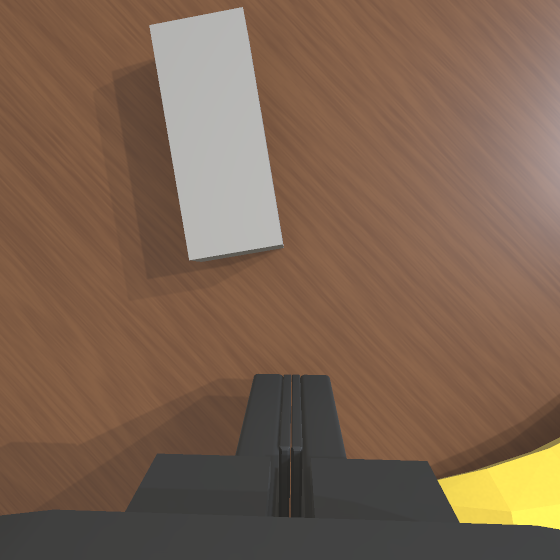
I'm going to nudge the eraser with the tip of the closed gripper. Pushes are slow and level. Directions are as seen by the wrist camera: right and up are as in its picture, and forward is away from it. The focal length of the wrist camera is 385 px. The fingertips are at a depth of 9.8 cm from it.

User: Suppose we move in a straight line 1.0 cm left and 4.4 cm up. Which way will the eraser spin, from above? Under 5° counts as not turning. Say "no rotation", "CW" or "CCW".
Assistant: no rotation
